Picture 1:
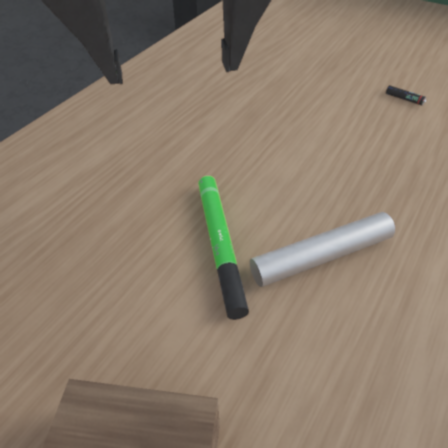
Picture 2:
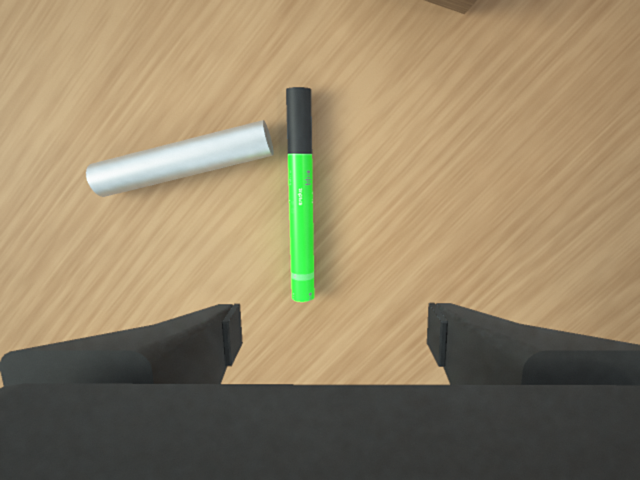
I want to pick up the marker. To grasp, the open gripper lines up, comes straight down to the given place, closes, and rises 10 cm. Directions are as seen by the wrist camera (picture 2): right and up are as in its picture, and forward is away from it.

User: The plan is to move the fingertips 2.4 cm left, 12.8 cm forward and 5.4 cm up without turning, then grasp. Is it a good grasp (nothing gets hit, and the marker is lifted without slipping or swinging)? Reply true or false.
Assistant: true

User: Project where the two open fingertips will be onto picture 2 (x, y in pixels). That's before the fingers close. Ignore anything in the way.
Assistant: (246, 203) and (338, 201)

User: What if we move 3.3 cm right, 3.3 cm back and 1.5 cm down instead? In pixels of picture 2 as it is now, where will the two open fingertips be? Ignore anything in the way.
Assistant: (345, 410) and (597, 412)

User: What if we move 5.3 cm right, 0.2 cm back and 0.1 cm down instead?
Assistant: (396, 327) and (587, 327)

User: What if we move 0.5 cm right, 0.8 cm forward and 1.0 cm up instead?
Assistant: (260, 290) and (434, 289)

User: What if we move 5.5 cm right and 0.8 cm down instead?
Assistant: (402, 345) and (590, 345)
